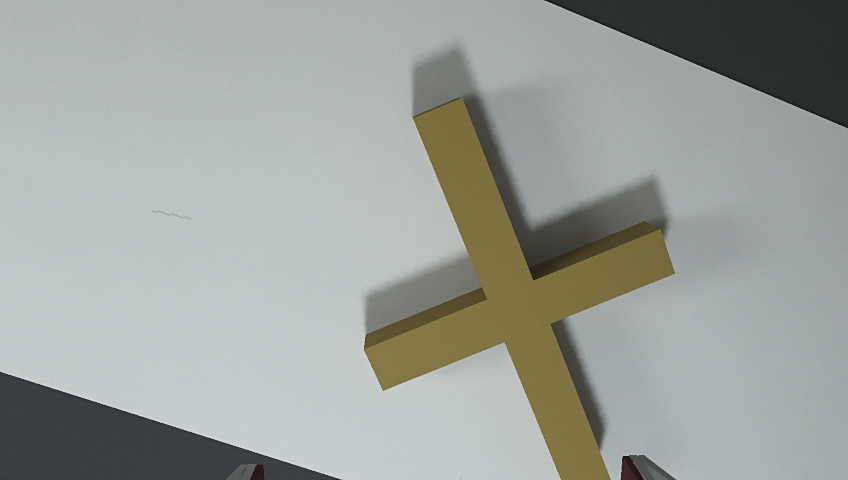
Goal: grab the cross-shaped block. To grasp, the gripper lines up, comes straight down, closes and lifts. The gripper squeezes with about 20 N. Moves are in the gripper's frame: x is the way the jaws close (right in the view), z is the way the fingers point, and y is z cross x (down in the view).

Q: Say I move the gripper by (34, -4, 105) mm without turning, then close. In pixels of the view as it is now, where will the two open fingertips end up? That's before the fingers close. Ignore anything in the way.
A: (408, 308) and (616, 306)

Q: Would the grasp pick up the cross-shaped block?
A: Yes.

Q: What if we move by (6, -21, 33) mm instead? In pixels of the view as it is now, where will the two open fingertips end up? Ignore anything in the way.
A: (309, 335) and (607, 330)

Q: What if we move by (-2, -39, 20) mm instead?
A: (265, 282) and (597, 278)

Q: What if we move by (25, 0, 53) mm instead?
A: (383, 375) and (644, 370)

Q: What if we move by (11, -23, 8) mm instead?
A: (316, 365) and (663, 359)

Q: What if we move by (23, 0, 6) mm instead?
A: (371, 462) and (710, 454)

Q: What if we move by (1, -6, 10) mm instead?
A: (277, 432) and (614, 425)
